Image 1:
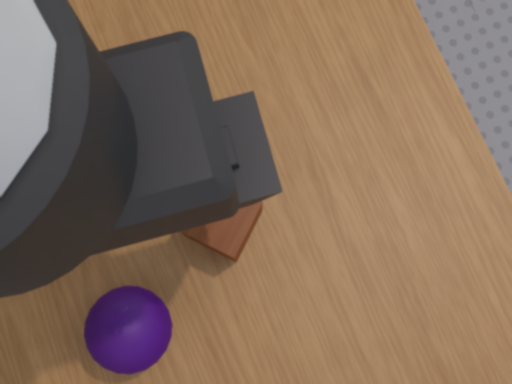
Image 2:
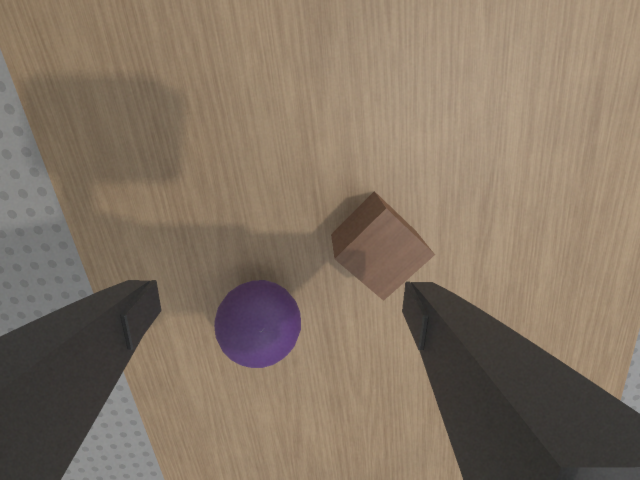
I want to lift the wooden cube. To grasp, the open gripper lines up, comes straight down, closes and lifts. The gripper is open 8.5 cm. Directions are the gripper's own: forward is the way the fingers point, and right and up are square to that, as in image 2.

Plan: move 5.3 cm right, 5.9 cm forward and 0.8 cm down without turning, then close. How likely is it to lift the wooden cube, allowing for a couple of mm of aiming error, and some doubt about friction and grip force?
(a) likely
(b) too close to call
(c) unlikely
a

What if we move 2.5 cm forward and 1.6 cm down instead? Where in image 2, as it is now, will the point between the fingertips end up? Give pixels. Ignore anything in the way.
(287, 298)

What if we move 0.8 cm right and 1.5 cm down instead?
(304, 331)

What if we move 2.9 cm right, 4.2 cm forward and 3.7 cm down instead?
(348, 317)

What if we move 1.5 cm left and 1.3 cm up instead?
(237, 262)
